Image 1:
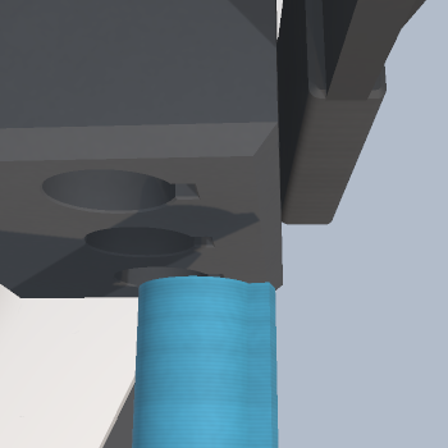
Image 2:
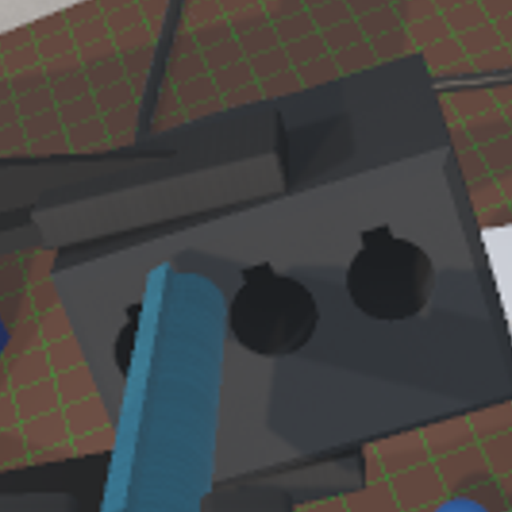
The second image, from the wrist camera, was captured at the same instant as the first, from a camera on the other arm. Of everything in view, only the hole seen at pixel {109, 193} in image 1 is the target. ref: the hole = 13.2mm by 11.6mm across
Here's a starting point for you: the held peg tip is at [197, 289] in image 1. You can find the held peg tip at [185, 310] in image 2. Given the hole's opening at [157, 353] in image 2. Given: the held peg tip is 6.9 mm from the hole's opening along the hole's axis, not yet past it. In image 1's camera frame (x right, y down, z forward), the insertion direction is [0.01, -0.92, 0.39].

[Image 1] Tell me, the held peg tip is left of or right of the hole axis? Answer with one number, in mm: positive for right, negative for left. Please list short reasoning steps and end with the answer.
Leading end at [197, 289], hole at [109, 193]
Gap along the axis ≈ 6.9 mm
Pushed straight in, it lands at [198, 215]
Its miss has a component of 89.3 px right
Scale that way ≈ 11.14 px/mm
Offset = 89.3 / 11.14 = 8.0 mm
Answer: +8.0

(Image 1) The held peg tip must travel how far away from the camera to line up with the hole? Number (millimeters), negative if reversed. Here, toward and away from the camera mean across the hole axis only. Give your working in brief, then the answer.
Image 1: leading end at [197, 289], hole at [109, 193]
Image 2: leading end at [185, 310], hole at [157, 353]
Let g be the gap along the axis, d the offset away from image 1's camera, and s the offset to the right in image 1
s ≈ 8.0 mm
In image 1 it looks 8.2 mm out along the axis: 0.95 g + 0.31 d - 0.02 s = 8.2
In image 2 it looks 2.6 mm across the axis (right is positive): 0.94 d - 0.35 s = 2.6
Solving: g = 6.9 mm, d = 5.7 mm
Answer: -5.7

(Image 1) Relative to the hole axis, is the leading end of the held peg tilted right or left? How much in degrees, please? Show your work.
Leading end at [197, 289]
10 mm back along its center line: [195, 405]
If it were straight, that would be at [195, 405]
The difference has a component of 0.0 px left
At about 11.66 px/mm, that's 0.0 / 11.66 = 0.0 mm
Its rear end leans asin(0.0 / 10) = 0° that way
Answer: 0 deg

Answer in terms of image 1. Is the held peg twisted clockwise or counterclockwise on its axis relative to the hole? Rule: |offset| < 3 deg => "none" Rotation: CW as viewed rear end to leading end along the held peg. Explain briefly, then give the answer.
Across its leading end, its midline runs from [133, 292] to [263, 286]
Matched to the hole, that would run from [130, 289] to [264, 288]
So it's rolled about 10° counterclockwise
Answer: Counterclockwise

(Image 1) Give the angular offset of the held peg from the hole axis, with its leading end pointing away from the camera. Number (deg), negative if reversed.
0
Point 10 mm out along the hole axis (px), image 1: [102, 309]
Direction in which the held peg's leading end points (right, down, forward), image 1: [0.01, -0.92, 0.39]
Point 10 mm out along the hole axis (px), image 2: [152, 383]
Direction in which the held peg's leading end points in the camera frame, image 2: [0.10, -0.44, 0.89]
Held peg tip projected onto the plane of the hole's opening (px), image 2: [188, 291]
